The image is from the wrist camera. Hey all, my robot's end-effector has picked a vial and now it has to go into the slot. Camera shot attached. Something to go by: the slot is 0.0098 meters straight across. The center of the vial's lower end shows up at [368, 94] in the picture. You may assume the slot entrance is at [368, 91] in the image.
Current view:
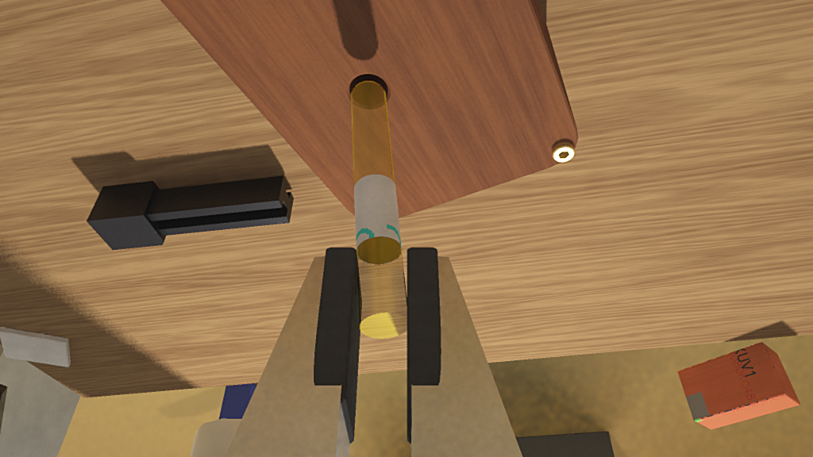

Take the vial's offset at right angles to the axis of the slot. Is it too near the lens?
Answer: Yes
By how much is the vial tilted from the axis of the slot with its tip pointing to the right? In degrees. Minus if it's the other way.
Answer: -5
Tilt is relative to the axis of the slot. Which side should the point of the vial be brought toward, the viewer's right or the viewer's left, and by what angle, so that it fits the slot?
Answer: The viewer's right, 5°
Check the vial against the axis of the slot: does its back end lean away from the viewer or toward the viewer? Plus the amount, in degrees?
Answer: 1° toward
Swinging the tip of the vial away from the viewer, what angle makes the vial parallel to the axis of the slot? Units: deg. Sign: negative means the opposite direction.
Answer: -1
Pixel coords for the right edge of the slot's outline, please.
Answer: [388, 93]
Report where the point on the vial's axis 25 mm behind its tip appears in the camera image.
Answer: [373, 167]
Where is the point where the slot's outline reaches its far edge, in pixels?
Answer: [367, 107]
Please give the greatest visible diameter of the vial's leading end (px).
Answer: 31
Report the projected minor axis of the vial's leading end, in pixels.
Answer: 26
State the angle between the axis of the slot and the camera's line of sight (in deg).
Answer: 37
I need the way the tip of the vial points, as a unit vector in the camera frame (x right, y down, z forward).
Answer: [-0.09, -0.76, 0.65]
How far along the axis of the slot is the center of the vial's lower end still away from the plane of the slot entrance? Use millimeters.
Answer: 7.8 mm
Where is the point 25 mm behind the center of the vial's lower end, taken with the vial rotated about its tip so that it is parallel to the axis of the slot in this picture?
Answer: [362, 169]
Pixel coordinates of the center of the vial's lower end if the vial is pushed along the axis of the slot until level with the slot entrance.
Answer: [369, 74]
